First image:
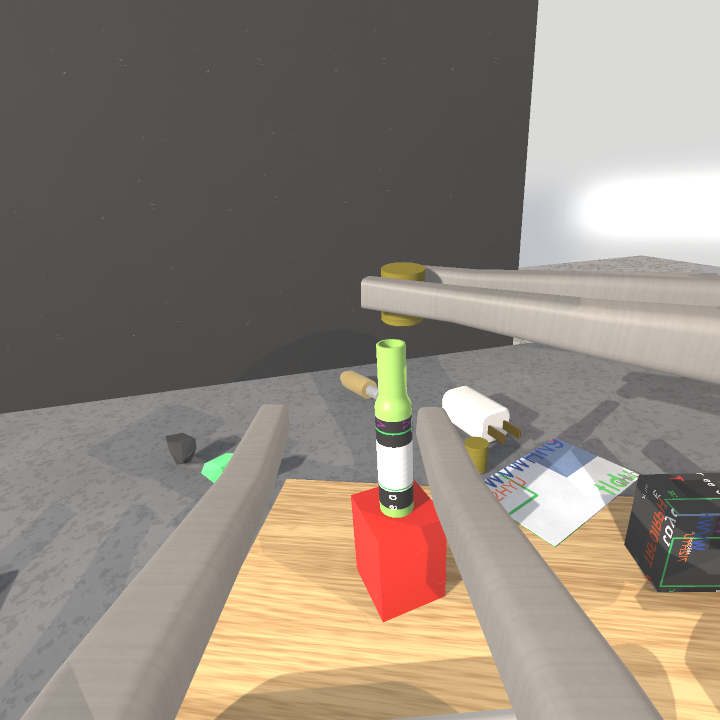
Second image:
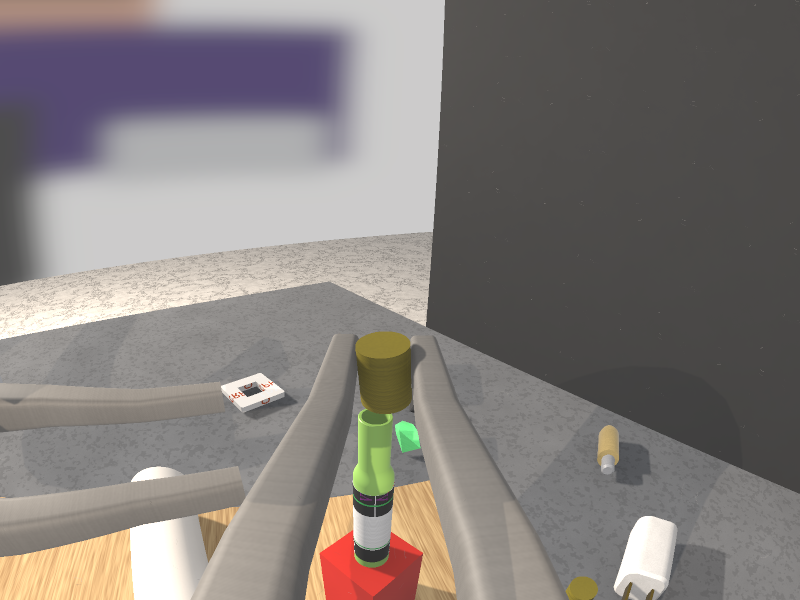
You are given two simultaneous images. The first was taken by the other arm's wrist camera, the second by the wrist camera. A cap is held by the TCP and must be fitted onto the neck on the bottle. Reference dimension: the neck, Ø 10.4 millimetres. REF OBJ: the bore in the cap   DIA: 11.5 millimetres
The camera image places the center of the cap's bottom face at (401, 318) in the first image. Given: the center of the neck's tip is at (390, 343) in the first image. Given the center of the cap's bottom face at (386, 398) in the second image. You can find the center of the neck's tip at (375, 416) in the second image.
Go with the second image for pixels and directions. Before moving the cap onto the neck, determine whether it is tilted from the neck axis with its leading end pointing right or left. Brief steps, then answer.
Leading end at (386, 398)
10 mm back along its center line: (384, 369)
If it were straight, that would be at (387, 367)
The difference has a component of 3.4 px left
At about 3.73 px/mm, that's 3.4 / 3.73 = 0.9 mm
Its back end leans asin(0.9 / 10) = 5° that way, so its leading end points right
So: right
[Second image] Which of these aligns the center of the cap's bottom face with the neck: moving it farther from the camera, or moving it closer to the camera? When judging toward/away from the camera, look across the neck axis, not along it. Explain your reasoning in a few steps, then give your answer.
The second image: leading end at (386, 398), neck at (375, 416)
The first image: leading end at (401, 318), neck at (390, 343)
Let g be the gap along the axis, d the offset away from the second image's camera, and s the offset to the right in the second image
s ≈ 2.9 mm
In the second image it looks 5.0 mm out along the axis: 0.82 g + 0.57 d - 0.01 s = 5.0
In the first image it looks 4.1 mm across the axis (right is positive): -0.92 d + 0.4 s = 4.1
Solving: g = 8.4 mm, d = -3.2 mm
So: farther
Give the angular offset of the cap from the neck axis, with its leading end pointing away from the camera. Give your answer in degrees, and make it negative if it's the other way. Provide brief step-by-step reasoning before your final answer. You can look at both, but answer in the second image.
If it were straight, the cap would be seen about 58° from end-on
It's seen about 53° from end-on
Its back end leans 58 - 53 = 5° closer to the camera, so its leading end points farther from the camera
So: 5
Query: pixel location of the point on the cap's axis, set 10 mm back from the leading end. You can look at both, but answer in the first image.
(402, 290)
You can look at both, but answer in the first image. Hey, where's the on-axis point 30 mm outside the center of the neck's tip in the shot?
(387, 256)
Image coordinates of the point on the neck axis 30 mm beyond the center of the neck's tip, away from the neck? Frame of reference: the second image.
(379, 323)
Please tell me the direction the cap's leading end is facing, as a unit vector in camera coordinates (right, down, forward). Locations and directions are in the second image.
[0.04, 0.92, 0.38]
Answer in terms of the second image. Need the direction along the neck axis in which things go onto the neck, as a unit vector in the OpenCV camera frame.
[-0.05, 0.95, 0.30]
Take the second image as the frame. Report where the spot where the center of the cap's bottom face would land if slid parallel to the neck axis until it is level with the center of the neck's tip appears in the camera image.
(385, 423)
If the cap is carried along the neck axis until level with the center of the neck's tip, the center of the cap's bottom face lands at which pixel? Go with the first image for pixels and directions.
(402, 341)
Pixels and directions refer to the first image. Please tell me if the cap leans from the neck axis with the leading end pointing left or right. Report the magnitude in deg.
2 degrees left
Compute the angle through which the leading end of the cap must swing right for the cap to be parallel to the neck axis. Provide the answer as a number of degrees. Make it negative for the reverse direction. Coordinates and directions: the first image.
2
